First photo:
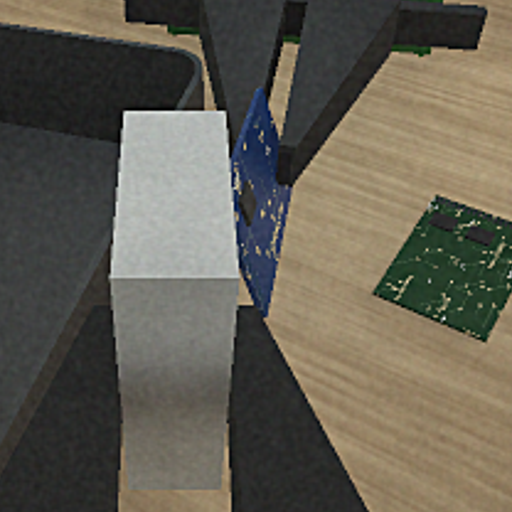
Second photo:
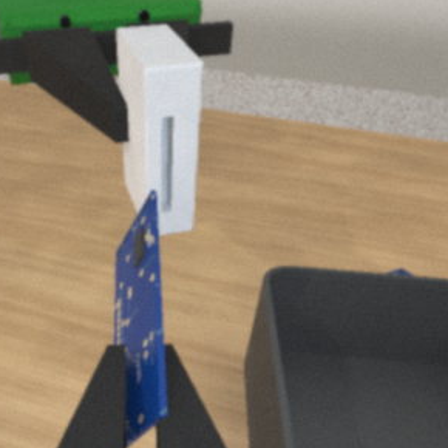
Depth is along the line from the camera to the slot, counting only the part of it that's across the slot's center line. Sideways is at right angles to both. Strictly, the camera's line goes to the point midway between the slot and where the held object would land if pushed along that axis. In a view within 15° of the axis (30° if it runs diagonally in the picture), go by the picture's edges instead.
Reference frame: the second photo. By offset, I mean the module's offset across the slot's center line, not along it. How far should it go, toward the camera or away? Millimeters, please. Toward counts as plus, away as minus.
+7.4 mm

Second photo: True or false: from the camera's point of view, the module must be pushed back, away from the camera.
False

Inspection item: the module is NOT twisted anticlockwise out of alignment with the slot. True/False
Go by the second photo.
True

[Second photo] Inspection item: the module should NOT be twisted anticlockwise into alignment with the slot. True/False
False

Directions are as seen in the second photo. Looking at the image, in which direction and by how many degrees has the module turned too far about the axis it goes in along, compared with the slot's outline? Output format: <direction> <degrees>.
clockwise 24

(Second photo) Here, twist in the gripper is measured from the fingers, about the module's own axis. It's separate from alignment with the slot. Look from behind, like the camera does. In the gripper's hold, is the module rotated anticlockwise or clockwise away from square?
It's rotated clockwise by 24 degrees.

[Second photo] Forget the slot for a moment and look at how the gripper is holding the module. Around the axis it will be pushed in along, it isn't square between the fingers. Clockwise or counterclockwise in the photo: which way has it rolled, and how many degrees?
clockwise, 24 degrees

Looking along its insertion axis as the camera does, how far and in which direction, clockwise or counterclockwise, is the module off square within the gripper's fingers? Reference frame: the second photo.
It's 24° clockwise off square in the fingers.

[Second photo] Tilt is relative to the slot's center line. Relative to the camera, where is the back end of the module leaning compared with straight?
Away from the camera

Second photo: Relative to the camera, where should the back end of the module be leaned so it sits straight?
Toward the camera

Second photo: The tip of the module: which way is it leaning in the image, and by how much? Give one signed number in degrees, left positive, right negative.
-15°

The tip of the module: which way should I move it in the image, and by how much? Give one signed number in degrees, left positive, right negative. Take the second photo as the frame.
15°

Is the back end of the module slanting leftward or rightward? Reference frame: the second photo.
It slants leftward.

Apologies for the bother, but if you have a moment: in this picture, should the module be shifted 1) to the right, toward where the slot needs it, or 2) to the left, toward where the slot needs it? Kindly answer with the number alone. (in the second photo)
1
